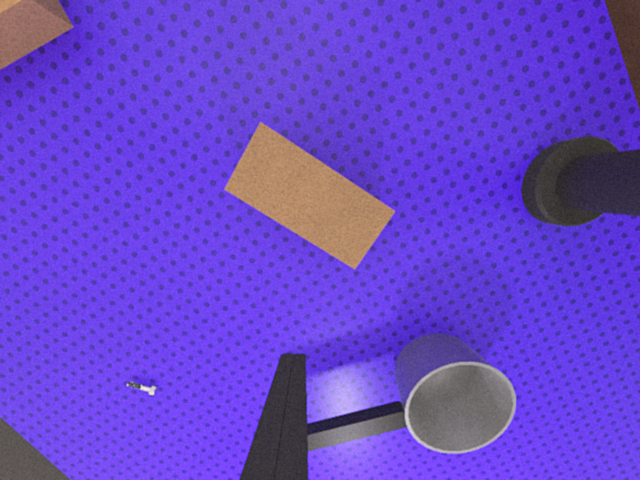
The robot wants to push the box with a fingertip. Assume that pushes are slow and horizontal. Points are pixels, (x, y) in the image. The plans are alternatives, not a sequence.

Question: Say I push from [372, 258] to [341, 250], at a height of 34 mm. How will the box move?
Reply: It slides, and turns clockwise by about 10° (seen from above).

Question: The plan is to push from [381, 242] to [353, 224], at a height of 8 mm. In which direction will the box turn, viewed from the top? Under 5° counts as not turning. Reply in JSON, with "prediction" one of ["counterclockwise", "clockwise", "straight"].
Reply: {"prediction": "straight"}

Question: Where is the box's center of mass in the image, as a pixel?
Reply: [311, 198]

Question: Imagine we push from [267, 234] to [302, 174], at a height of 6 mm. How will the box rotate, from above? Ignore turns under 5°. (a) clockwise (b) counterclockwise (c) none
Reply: a

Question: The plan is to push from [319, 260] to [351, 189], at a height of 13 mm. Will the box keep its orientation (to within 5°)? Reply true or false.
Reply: false

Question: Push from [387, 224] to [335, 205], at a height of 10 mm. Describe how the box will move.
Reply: It slides along with almost no turn.
